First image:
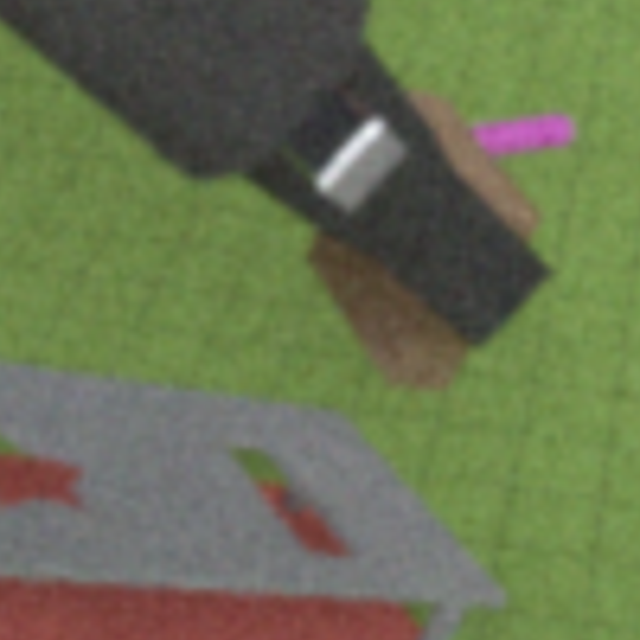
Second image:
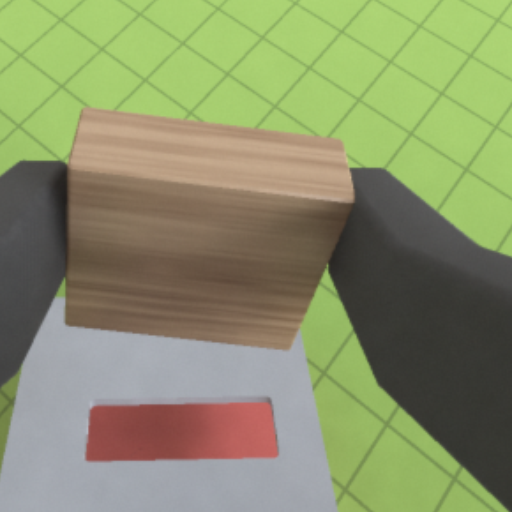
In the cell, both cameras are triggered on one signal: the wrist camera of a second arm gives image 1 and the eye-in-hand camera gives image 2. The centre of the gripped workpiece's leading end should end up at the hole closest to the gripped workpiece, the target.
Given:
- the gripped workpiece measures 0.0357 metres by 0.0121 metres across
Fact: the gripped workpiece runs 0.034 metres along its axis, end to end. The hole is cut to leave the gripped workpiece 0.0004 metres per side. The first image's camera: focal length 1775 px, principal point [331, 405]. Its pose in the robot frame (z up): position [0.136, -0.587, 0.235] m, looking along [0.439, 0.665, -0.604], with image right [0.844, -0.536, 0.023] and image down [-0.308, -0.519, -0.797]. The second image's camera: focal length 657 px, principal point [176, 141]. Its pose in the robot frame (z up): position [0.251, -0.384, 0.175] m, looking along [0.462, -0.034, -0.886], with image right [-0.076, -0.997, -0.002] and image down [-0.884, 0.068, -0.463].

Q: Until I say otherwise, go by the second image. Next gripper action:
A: Swing the gripped workpiece's rear end 8° left and 6° away from the camera, pivoting on its leading end. Roll it 3° counterclockwise, as seen from its rear end. Then guide it straight in.
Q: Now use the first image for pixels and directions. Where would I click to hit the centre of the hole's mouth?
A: [288, 493]
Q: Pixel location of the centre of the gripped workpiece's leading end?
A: [373, 322]
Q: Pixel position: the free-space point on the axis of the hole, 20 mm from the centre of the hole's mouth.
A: [336, 397]
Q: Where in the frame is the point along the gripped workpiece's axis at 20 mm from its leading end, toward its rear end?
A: [424, 224]
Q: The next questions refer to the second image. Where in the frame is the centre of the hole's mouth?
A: [181, 427]
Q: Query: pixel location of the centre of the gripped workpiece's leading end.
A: [180, 306]
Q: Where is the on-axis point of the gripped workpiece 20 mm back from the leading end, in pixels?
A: [197, 225]
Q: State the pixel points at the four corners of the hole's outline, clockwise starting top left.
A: [89, 399], [271, 395], [280, 457], [83, 461]
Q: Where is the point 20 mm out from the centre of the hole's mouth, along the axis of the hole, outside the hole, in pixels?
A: [180, 363]
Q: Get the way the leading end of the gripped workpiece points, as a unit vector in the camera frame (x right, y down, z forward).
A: [-0.12, 0.74, 0.66]
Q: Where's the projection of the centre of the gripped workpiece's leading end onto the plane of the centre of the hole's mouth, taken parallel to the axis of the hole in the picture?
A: [181, 427]
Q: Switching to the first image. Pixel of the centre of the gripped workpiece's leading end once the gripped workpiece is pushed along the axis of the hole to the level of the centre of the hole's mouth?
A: [288, 493]
